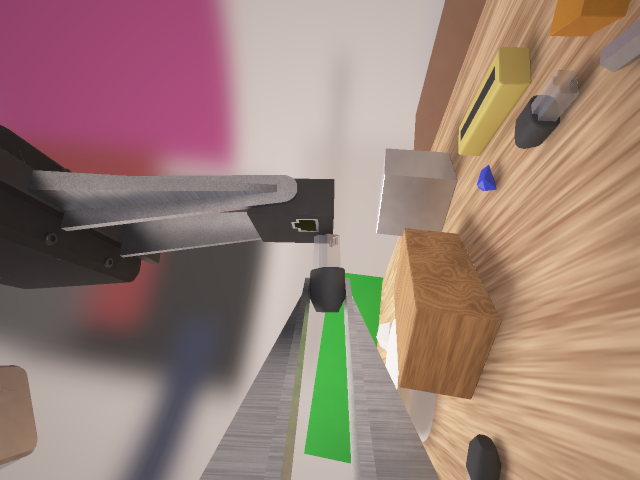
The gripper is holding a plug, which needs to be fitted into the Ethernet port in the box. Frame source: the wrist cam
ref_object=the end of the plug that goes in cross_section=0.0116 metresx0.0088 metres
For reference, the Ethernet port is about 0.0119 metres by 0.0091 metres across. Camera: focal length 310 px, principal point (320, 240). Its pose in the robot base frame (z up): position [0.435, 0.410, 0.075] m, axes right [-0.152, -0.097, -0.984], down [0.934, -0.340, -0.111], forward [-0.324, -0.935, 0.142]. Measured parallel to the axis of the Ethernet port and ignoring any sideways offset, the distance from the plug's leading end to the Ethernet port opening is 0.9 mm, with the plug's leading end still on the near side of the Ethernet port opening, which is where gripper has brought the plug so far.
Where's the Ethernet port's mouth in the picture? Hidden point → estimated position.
(307, 225)
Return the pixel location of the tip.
(327, 236)
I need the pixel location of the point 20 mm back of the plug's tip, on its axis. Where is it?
(327, 280)
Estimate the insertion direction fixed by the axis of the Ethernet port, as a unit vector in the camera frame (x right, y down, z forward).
[0.03, -0.94, 0.34]
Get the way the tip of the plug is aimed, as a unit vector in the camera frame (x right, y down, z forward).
[0.00, -0.97, 0.23]
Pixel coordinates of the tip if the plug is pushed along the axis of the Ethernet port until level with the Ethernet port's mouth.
(327, 235)
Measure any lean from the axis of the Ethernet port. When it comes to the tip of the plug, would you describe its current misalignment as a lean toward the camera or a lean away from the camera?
Toward
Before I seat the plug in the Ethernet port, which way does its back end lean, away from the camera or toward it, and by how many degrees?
Away from the camera, by 6.4 degrees.
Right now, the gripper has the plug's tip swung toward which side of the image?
Left
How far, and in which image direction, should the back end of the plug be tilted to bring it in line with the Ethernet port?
1.8° to the left
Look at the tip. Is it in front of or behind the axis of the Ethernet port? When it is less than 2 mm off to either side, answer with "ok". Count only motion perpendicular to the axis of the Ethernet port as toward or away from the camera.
behind
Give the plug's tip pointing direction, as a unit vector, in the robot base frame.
[-0.98, 0.12, 0.14]
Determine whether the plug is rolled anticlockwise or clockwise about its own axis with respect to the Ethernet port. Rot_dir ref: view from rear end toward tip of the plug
clockwise
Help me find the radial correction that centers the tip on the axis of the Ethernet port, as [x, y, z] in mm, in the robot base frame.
[0.9, 11.4, 7.3]
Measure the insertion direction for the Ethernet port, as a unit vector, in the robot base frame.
[-0.99, 0.00, 0.12]
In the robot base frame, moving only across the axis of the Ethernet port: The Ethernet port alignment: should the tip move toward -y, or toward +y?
+y
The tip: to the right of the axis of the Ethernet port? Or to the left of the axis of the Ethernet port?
right
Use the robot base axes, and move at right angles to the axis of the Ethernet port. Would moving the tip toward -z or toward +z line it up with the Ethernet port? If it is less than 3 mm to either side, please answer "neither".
+z
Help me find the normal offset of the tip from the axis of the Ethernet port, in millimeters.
13.6
